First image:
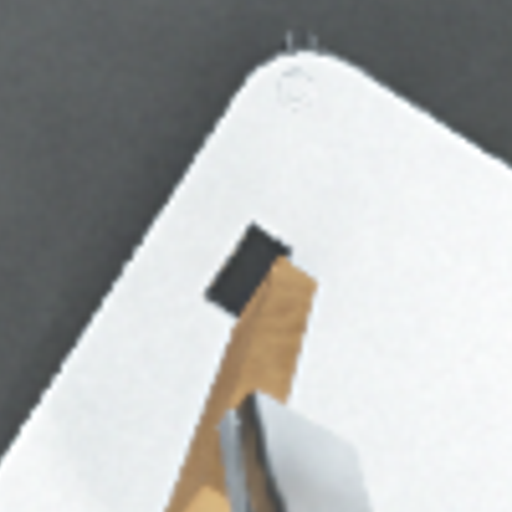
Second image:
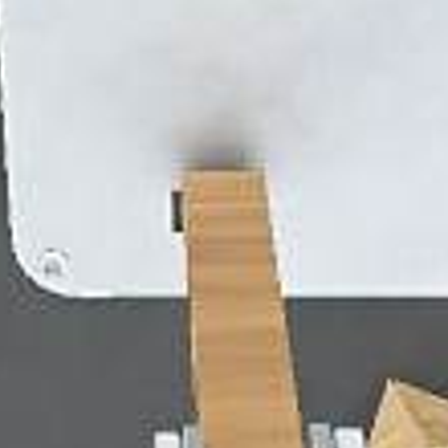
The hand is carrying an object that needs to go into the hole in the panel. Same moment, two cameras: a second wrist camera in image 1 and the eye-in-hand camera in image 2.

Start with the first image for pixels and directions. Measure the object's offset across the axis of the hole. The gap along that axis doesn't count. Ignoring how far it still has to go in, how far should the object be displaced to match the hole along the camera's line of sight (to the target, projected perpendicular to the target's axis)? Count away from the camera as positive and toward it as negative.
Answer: -2.8 mm
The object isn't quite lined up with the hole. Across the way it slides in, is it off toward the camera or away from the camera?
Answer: away
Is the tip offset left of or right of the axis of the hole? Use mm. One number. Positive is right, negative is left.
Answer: 3.8
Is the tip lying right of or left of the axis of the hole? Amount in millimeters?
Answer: 3.8 mm right
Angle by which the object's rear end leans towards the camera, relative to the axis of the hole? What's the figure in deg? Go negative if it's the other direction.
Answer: -0.9
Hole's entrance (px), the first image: (248, 274)
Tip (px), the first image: (275, 303)
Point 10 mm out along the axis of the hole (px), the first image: (245, 296)
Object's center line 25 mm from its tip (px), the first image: (256, 366)
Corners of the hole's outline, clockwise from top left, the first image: (252, 224), (294, 250), (244, 324), (203, 298)
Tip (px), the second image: (222, 189)
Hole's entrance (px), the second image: (216, 213)
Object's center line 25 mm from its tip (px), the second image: (233, 298)
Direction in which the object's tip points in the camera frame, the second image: [-0.01, -0.65, 0.76]
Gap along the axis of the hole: 1.9 mm
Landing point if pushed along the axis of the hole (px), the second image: (222, 182)
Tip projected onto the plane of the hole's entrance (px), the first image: (276, 299)
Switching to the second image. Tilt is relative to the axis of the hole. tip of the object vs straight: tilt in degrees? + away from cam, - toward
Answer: -2.9°
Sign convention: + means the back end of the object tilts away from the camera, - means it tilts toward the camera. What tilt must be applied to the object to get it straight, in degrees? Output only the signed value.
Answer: -2.9
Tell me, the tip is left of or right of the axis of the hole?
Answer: Right
